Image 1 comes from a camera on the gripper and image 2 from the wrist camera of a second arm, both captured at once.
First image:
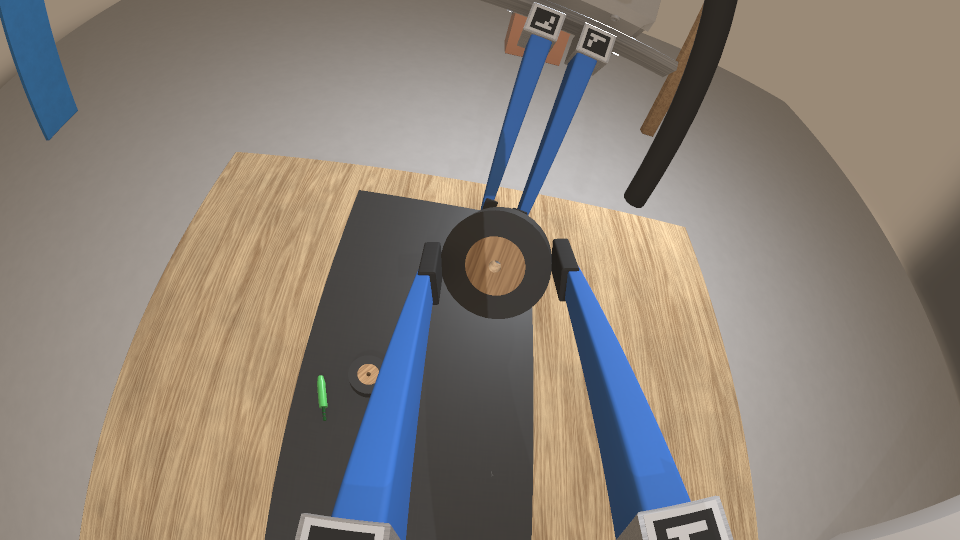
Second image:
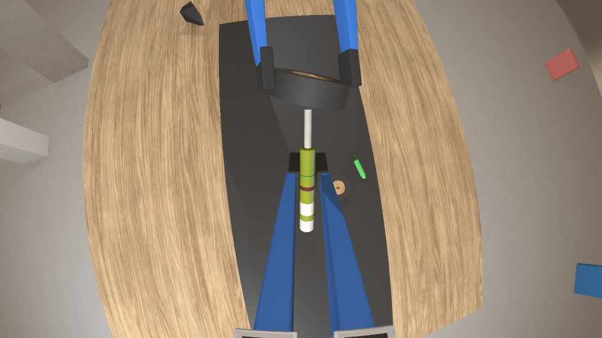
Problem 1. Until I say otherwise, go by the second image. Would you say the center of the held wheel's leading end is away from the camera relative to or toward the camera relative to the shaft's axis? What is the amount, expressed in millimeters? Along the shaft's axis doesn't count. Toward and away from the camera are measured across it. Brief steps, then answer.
The second image: leading end at [306, 100], shaft at [308, 109]
The first image: leading end at [499, 258], shaft at [496, 256]
Let g be the gap along the axis, d the offset away from the second image's camera, and s the offset to the right in the second image
s ≈ -0.7 mm
In the second image it looks 4.8 mm out along the axis: 0.98 g + 0.2 d = 4.8
In the first image it looks 0.7 mm out along the axis: 0.3 g + 0.84 d - 0.44 s = 0.7
Solving: g = 5.2 mm, d = -1.4 mm
=> toward, 1.4 mm
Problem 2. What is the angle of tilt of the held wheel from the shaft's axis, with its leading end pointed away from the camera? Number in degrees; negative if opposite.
0
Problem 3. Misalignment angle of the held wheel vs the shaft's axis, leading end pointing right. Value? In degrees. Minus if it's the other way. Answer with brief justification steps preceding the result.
Leading end at [306, 100]
10 mm back along its center line: [310, 82]
If it were straight, that would be at [307, 81]
The difference has a component of 3.7 px right
At about 1.92 px/mm, that's 3.7 / 1.92 = 1.9 mm
Its tail end leans asin(1.9 / 10) = 11° that way, so its leading end points left
=> -11
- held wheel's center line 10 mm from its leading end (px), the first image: [496, 264]
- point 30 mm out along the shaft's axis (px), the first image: [499, 283]
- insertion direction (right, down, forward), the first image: [0.01, -0.33, 0.94]
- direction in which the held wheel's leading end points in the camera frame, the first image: [0.18, -0.25, 0.95]
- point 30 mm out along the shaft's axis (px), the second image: [308, 53]
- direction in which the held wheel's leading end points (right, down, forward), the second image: [-0.19, 0.88, 0.43]
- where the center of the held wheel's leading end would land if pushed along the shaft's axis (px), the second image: [306, 109]
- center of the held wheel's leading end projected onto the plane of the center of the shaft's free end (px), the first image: [499, 254]
